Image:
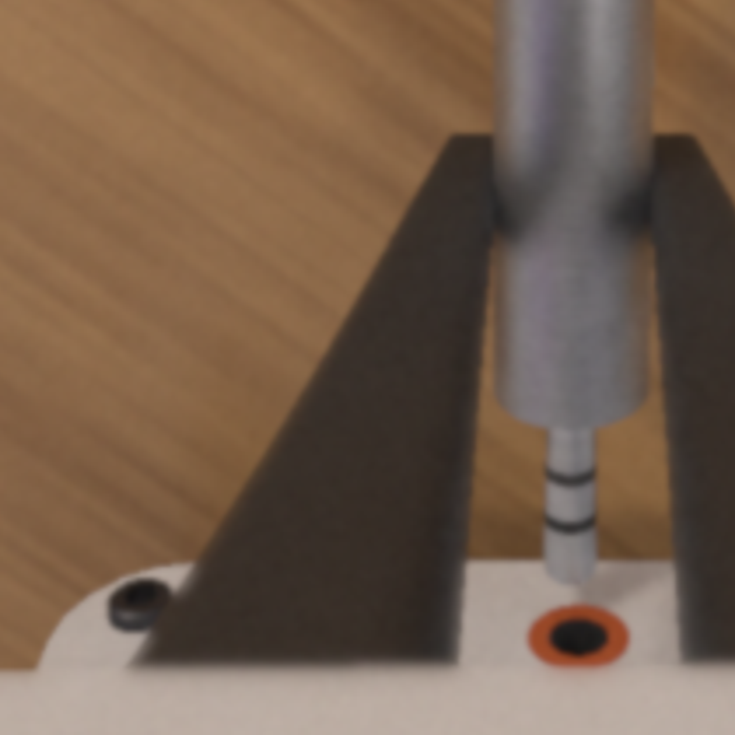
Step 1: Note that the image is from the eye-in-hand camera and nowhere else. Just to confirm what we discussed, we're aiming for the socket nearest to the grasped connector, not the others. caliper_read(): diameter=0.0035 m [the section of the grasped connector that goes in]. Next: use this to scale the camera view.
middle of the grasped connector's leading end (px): x=570, y=575
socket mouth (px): x=578, y=637
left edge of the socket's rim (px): x=547, y=637
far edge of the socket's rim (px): x=578, y=617
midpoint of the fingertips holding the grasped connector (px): x=572, y=160
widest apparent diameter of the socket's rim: 62 px
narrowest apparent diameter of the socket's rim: 40 px
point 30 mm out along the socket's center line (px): x=581, y=220
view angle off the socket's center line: 54°
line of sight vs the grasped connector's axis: 55°
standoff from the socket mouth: 2.6 mm
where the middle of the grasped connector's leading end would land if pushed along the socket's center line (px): x=570, y=608
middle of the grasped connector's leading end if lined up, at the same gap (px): x=578, y=603
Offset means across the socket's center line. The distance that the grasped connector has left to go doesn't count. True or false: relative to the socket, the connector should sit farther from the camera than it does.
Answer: False
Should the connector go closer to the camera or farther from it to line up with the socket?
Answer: Closer
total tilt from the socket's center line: 0°
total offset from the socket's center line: 3.1 mm
